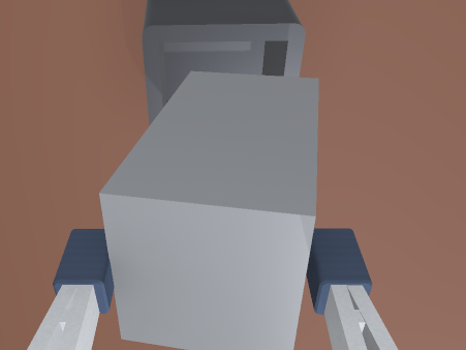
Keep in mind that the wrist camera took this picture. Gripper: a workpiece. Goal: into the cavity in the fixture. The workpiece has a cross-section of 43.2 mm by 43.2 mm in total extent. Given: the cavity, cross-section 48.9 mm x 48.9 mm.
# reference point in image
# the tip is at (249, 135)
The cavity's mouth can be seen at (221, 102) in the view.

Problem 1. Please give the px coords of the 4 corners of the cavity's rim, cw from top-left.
(158, 42), (288, 40), (274, 151), (165, 154)
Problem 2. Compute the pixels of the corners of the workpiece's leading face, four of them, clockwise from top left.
(191, 70), (318, 78), (302, 192), (192, 181)
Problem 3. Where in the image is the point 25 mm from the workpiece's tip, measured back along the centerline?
(240, 166)
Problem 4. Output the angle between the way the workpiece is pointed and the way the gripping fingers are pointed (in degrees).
12
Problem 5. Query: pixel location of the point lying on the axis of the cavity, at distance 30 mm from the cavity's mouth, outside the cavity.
(227, 140)
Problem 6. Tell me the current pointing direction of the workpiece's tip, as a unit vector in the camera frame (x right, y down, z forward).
[0.21, -0.58, 0.79]
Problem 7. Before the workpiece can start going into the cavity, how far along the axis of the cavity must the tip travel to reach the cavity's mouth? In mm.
30 mm
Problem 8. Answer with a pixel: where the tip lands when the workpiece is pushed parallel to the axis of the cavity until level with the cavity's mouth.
(241, 96)
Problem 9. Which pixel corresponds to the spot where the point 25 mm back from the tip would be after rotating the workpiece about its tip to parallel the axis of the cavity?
(258, 175)
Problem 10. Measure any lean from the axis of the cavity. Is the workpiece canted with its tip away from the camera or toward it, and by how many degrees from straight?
Tip away from the camera, 10°
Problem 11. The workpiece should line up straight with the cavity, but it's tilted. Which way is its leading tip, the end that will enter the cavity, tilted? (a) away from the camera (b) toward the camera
a
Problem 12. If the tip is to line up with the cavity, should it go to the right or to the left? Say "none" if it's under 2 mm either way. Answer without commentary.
left
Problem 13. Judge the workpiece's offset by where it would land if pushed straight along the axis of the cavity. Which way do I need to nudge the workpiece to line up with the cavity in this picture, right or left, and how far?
Left, 8 mm
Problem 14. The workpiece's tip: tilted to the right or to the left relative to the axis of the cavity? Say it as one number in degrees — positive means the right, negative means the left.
12
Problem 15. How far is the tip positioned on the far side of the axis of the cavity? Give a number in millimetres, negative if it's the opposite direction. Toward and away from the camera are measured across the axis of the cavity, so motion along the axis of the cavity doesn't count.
0
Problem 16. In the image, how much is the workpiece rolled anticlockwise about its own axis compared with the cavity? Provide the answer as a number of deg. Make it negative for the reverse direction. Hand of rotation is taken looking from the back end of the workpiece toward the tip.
1
